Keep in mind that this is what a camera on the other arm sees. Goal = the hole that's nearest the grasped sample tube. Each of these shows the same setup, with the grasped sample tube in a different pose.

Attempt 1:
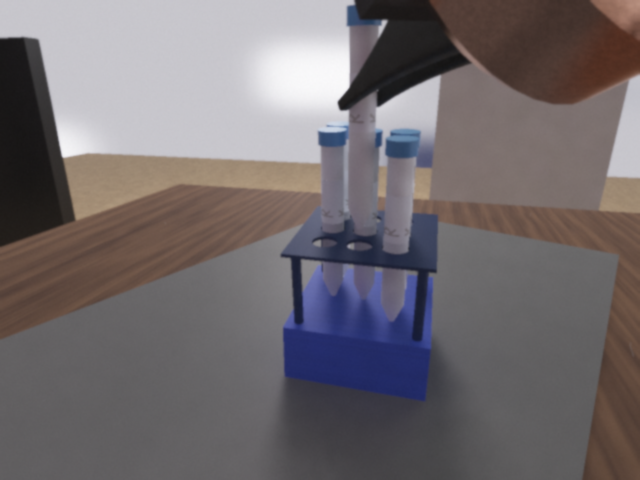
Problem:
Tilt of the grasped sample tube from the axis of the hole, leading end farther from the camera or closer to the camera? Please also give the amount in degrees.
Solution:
0.0°
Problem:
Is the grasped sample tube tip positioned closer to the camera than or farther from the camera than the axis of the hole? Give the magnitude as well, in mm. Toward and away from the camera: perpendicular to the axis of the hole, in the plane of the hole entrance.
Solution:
0 mm
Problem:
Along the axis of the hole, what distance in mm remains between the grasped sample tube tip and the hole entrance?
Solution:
9 mm

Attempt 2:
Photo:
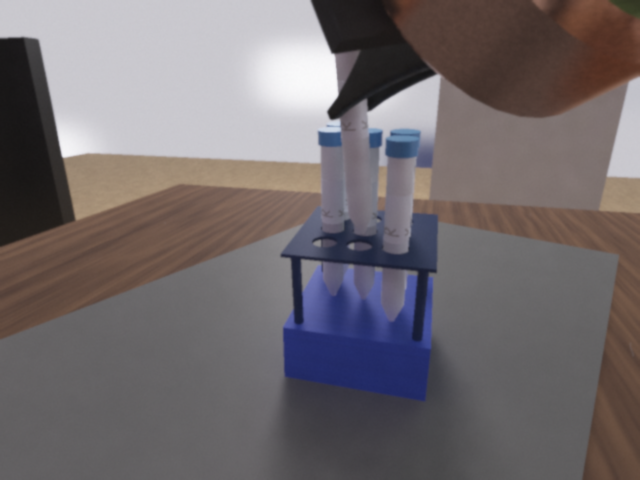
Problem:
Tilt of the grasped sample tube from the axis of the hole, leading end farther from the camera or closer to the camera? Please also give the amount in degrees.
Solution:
farther, 3.3°
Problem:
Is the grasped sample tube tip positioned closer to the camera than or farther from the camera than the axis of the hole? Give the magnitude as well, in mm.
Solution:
closer, 2 mm
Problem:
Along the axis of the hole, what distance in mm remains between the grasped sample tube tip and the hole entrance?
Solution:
7 mm

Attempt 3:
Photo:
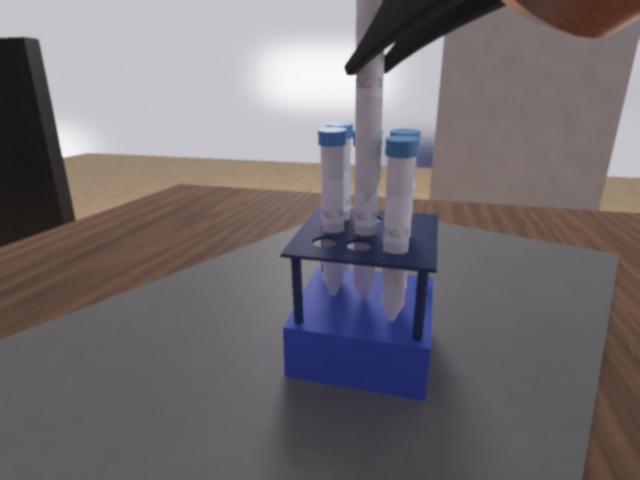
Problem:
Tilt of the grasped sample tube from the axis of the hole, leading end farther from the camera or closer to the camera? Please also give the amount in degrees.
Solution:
closer, 1.6°
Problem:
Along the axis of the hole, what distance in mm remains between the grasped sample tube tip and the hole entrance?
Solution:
22 mm

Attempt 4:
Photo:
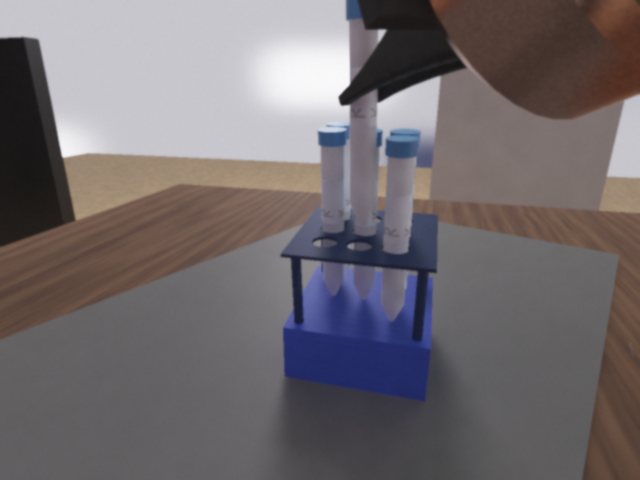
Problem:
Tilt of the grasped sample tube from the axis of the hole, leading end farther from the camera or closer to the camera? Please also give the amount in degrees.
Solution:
closer, 1.1°
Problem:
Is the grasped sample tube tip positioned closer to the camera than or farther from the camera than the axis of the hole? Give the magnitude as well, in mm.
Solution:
closer, 2 mm
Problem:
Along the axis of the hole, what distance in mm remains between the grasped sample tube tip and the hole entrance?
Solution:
11 mm

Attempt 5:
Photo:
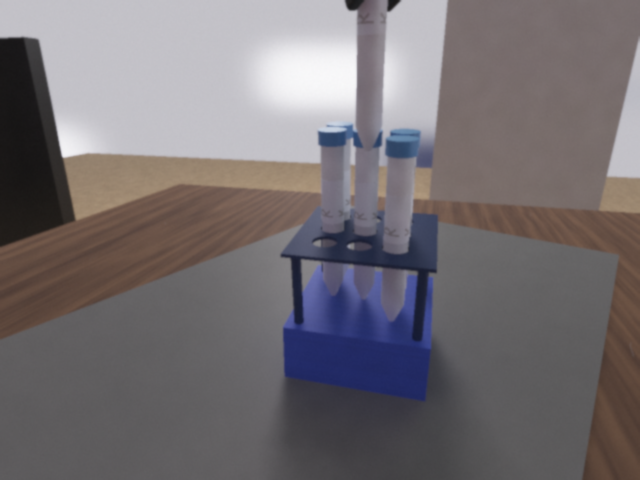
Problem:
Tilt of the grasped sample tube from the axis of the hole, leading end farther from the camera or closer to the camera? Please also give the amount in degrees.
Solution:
closer, 0.6°
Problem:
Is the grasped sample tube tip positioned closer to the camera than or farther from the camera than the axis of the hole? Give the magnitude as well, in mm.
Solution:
farther, 1 mm
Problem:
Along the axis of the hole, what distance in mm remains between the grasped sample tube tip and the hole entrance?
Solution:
45 mm

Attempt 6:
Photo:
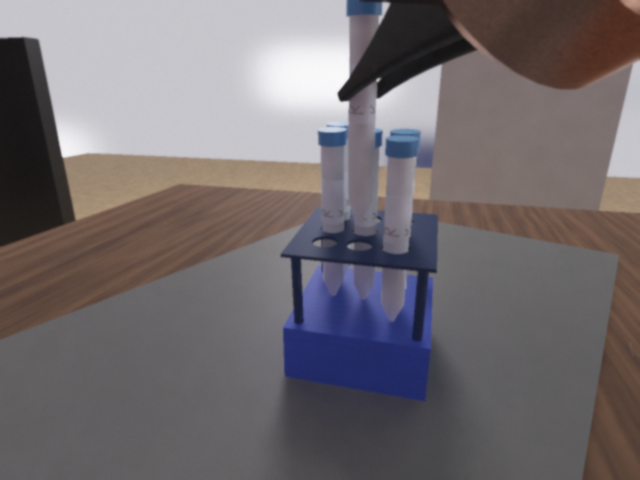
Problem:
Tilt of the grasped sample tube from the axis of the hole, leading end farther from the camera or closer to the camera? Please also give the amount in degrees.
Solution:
0.0°
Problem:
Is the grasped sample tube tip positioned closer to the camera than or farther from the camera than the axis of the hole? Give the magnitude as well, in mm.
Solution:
0 mm
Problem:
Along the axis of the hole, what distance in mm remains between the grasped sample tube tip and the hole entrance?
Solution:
12 mm

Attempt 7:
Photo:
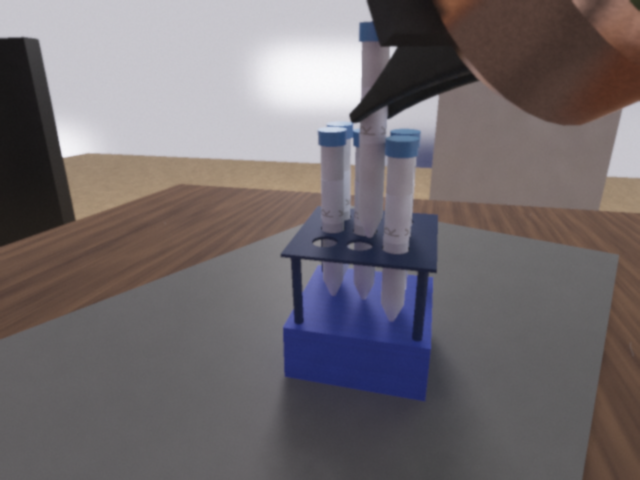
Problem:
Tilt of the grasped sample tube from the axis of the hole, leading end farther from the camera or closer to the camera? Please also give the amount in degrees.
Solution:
0.0°
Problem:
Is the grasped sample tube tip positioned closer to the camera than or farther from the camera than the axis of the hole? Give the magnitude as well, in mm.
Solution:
farther, 3 mm
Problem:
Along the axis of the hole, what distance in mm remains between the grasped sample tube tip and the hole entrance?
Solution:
3 mm
